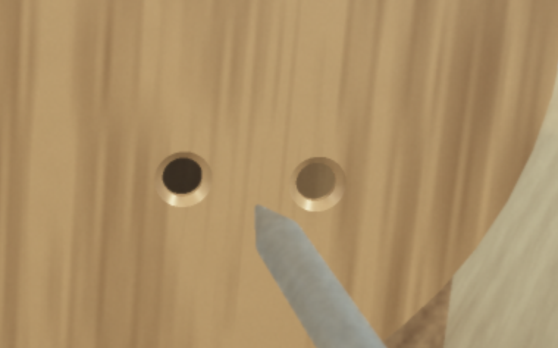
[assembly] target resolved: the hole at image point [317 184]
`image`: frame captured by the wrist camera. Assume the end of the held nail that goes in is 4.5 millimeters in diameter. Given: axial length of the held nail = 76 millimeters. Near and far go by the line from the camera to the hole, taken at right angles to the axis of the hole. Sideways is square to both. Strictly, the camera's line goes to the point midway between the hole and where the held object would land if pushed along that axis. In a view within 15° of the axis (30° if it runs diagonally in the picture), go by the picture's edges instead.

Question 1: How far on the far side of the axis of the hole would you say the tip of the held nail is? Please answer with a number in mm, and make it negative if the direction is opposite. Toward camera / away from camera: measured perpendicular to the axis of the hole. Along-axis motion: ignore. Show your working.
Leading end at [257, 207], hole at [317, 184]
Gap along the axis ≈ 31.7 mm
Pushed straight in, it lands at [214, 115]
Its miss has a component of 109.9 px toward the camera
Scale that way ≈ 7.59 px/mm
Offset = 109.9 / 7.59 = 14.5 mm
Answer: -14.5
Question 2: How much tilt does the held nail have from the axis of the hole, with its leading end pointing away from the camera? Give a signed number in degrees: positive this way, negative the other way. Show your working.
Leading end at [257, 207]
20 mm back along its center line: [328, 315]
If it were straight, that would be at [299, 296]
The difference has a component of 32.6 px away from the camera
At about 11.23 px/mm, that's 32.6 / 11.23 = 2.9 mm
Its back end leans asin(2.9 / 20) = 8° that way, so its leading end points toward the camera
Answer: -8
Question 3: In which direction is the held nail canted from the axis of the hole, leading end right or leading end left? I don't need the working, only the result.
left
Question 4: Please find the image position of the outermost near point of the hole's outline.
[308, 167]
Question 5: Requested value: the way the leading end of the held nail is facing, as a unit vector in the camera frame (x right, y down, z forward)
[-0.20, -0.33, 0.92]
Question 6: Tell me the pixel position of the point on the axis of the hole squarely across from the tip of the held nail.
[386, 292]
